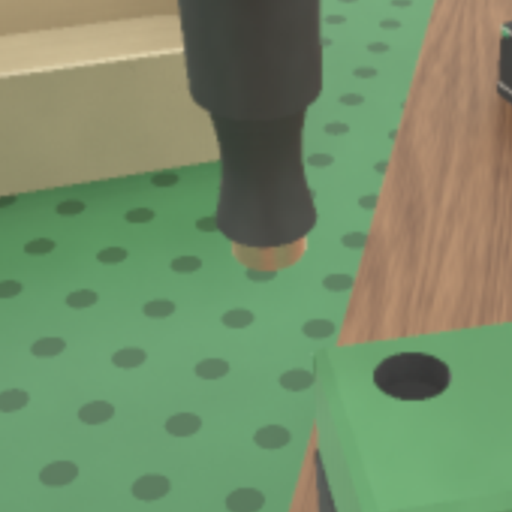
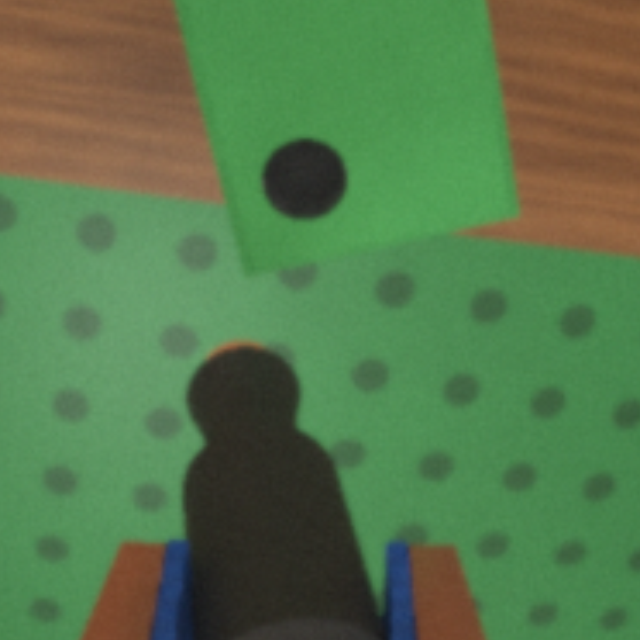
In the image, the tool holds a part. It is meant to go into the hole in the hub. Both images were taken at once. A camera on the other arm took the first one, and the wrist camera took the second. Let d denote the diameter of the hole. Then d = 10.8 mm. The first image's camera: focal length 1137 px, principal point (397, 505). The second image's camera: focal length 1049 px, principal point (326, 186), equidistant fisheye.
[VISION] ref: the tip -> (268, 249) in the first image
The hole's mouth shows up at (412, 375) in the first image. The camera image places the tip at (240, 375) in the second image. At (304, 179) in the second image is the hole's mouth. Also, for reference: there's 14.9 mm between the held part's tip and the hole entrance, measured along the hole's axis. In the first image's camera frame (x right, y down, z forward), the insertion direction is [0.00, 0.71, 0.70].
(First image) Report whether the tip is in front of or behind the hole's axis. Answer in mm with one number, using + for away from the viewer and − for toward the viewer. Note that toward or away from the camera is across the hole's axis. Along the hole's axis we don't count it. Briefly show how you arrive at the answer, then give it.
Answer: The first image: tip at (268, 249), hole at (412, 375)
The second image: tip at (240, 375), hole at (304, 179)
Let g be the gap along the axis, d the offset away from the first image's camera, and s the offset to the right in the first image
s ≈ -18.7 mm
In the first image it looks 16.4 mm out along the axis: 0.79 g + 0.62 d + 0.05 s = 16.4
In the second image it looks -11.0 mm across the axis (right is positive): -0.99 d + 0.11 s = -11.0
Solving: g = 14.9 mm, d = 9.0 mm
Answer: 9.0

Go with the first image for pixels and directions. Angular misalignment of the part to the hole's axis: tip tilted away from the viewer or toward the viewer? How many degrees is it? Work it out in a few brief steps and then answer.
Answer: Tip at (268, 249)
30 mm back along its center line: (251, 31)
If it were straight, that would be at (249, 20)
The difference has a component of 9.7 px toward the viewer
At about 3.58 px/mm, that's 9.7 / 3.58 = 2.7 mm
Its rear end leans asin(2.7 / 30) = 5° that way, so its tip points away from the viewer
Answer: Away, 5 degrees

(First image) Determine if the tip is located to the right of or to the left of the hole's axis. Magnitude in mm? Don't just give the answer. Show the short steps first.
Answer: Tip at (268, 249), hole at (412, 375)
Gap along the axis ≈ 14.9 mm
Pushed straight in, it lands at (276, 340)
Its miss has a component of 134.3 px to the left
Scale that way ≈ 7.18 px/mm
Offset = 134.3 / 7.18 = 18.7 mm
Answer: Left, 18.7 mm
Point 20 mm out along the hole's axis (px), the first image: (414, 249)
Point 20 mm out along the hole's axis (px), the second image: (314, 242)
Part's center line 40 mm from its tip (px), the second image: (280, 598)
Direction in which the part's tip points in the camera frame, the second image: [-0.16, -0.32, 0.93]
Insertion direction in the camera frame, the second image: [-0.07, -0.34, 0.94]
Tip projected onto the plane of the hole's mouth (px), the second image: (240, 318)

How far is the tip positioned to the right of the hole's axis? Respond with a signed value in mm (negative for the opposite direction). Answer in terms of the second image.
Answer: -9.1

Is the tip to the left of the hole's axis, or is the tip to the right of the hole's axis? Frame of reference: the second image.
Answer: Left
